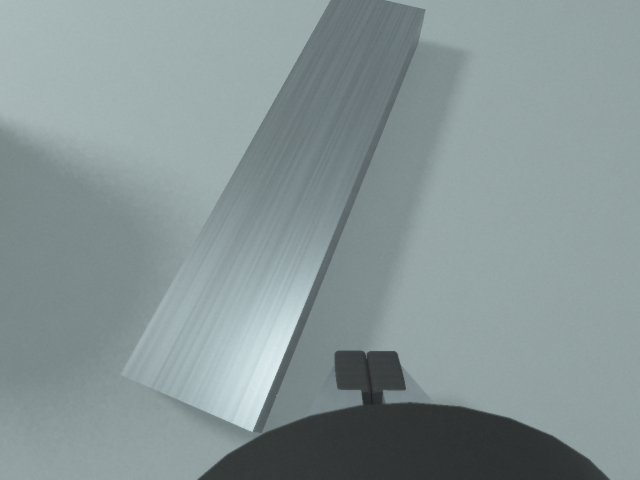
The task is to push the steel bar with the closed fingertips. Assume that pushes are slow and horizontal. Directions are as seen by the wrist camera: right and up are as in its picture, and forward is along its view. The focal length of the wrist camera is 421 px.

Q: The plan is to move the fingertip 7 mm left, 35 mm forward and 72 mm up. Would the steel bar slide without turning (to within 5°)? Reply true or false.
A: true

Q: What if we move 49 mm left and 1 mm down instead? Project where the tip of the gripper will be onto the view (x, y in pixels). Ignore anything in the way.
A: (186, 377)

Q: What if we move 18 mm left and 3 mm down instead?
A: (299, 384)
